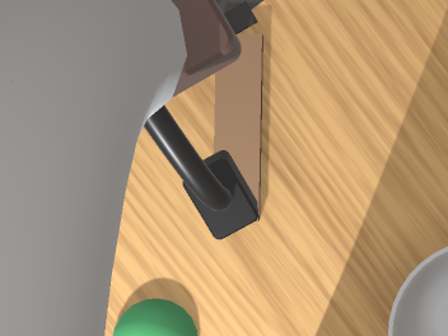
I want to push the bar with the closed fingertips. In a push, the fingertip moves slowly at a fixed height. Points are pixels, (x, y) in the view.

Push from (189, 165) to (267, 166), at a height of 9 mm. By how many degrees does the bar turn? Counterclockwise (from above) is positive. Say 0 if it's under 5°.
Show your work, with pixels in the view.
In the view, it goes mostly right.
The center of mass is at (238, 126).
The push's line passes below the center of mass.
Pushing right, below the center of mass, turns it counterclockwise.
Answer: 33
